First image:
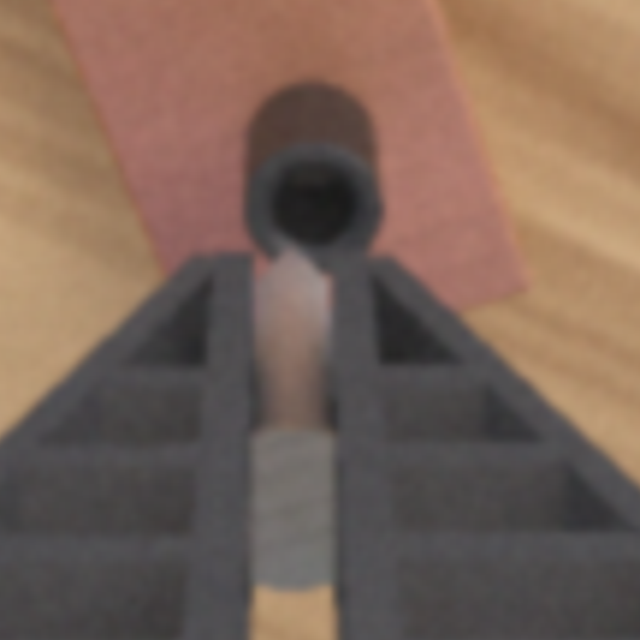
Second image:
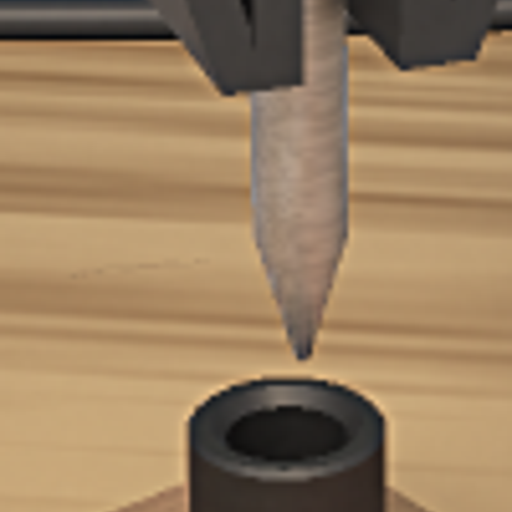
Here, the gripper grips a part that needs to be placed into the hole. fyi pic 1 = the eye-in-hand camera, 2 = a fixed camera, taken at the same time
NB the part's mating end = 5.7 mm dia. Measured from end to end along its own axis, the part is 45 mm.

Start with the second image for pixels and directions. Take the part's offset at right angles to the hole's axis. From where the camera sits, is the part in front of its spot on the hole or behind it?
behind
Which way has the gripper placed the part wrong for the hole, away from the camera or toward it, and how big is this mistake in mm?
Away from the camera, 2.8 mm.
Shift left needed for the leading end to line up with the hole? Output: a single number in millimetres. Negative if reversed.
+1.1
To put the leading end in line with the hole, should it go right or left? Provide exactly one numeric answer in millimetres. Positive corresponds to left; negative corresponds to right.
+1.1
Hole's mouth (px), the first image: (313, 212)
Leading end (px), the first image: (291, 250)
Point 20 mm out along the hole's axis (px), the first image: (316, 309)
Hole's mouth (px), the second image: (286, 422)
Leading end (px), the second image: (302, 358)
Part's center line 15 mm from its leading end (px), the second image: (298, 134)
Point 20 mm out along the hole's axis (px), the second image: (280, 121)
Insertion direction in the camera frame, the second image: [0.00, 0.84, 0.54]
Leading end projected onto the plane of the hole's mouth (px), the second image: (303, 399)
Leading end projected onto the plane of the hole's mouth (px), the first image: (291, 237)
